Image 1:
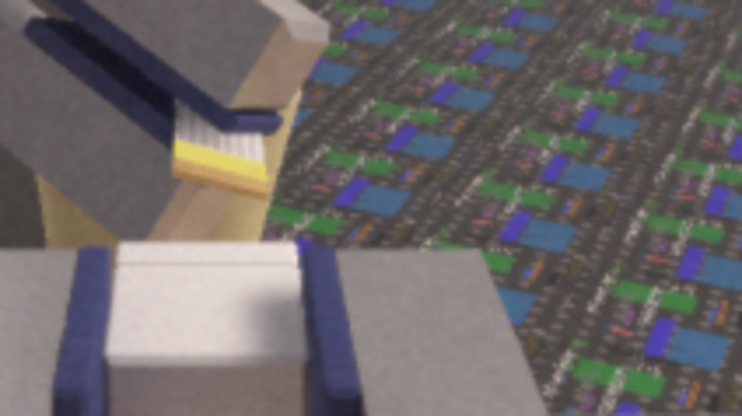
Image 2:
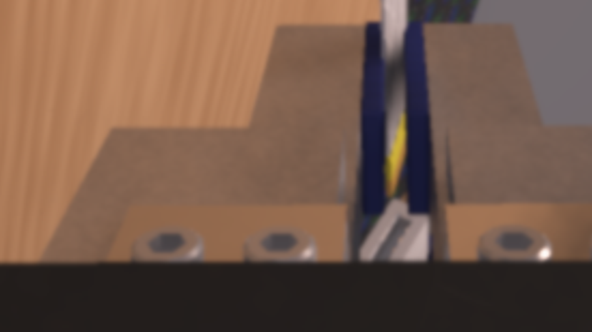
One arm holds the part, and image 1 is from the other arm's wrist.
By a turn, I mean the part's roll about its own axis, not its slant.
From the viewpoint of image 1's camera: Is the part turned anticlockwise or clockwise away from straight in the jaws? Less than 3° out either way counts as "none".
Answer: anticlockwise
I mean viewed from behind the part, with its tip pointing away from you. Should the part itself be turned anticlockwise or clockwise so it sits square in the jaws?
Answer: anticlockwise
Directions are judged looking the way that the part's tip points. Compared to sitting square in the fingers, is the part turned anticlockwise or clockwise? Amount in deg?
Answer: 15° clockwise
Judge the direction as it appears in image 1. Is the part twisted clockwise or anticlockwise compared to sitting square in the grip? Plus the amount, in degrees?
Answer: 15° anticlockwise
